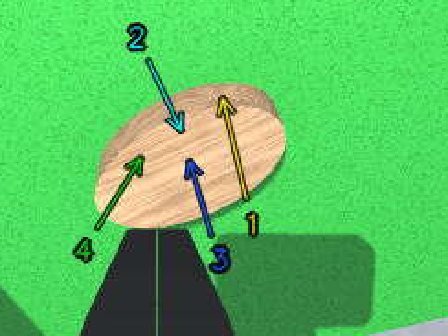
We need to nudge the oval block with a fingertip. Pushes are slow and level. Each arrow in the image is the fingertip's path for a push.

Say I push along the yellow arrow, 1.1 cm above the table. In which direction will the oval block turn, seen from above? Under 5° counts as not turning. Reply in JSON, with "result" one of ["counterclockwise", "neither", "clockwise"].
{"result": "counterclockwise"}
